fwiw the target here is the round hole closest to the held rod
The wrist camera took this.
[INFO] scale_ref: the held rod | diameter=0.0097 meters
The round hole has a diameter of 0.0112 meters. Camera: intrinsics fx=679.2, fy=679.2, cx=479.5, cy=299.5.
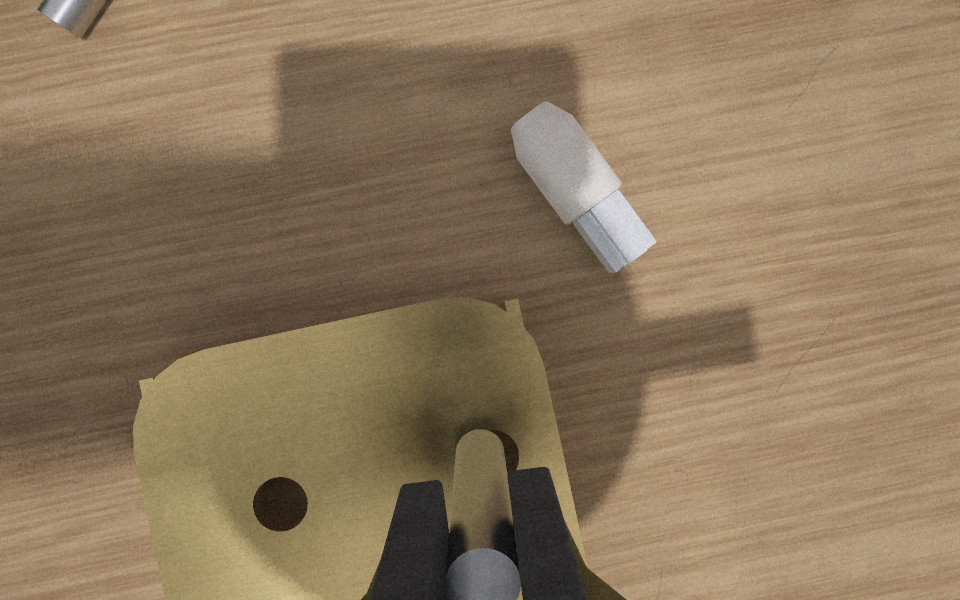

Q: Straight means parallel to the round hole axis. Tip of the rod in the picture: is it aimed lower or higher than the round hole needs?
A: higher

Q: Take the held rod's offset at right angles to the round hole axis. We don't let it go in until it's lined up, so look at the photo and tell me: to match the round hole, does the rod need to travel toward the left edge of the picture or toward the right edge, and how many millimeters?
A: Toward the right edge, 2.8 mm

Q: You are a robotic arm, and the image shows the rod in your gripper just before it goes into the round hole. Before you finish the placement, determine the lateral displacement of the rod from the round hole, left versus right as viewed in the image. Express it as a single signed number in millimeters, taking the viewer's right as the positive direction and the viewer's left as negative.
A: -2.8 mm

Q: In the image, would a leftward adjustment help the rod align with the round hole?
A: No

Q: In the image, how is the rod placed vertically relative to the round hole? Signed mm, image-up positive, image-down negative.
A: +2.3 mm

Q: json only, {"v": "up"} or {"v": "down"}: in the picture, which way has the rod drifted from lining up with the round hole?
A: {"v": "up"}

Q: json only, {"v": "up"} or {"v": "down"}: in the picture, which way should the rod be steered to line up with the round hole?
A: {"v": "down"}
